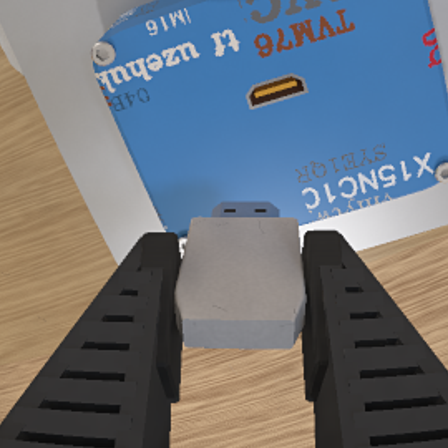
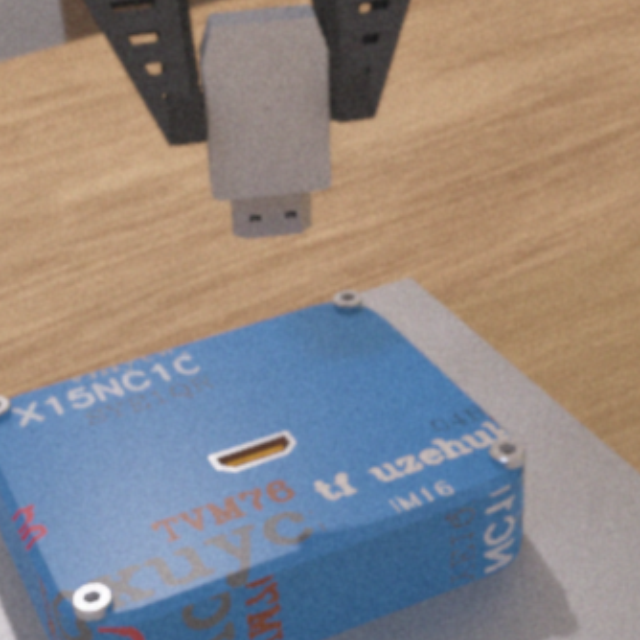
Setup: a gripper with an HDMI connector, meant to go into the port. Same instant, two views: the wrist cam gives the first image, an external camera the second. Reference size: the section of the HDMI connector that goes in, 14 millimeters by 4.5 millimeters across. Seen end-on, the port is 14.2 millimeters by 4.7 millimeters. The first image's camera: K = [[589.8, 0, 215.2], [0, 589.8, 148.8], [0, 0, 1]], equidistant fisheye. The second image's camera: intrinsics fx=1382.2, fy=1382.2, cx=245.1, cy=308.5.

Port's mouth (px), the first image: [275, 90]
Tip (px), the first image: [245, 210]
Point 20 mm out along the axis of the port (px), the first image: [279, 119]
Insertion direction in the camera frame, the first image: [0.05, -0.43, 0.90]
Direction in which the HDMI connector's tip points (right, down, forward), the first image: [0.07, -0.37, 0.93]
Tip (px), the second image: [272, 230]
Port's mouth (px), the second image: [254, 453]
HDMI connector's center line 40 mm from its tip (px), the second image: [261, 18]
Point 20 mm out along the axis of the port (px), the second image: [245, 361]
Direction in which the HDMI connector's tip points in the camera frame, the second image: [0.06, 0.82, 0.57]
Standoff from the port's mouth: 38.4 mm
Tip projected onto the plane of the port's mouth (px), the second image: [287, 407]
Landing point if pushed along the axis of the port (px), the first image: [246, 135]

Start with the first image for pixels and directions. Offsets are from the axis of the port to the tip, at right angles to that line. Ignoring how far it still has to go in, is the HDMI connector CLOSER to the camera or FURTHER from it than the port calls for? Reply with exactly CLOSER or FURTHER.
FURTHER

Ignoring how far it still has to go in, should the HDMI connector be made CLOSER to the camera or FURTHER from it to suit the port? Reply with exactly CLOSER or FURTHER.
CLOSER

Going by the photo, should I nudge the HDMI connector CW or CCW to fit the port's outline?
Nudge it 18° CCW.

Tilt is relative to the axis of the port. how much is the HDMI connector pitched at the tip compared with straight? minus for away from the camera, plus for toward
-4°

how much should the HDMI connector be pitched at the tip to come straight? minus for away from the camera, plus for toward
+4°

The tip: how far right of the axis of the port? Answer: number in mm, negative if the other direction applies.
-8.4

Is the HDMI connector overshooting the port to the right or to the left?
left

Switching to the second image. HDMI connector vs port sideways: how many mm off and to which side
6.8 mm, right

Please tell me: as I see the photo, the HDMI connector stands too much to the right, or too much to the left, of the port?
Too much to the right
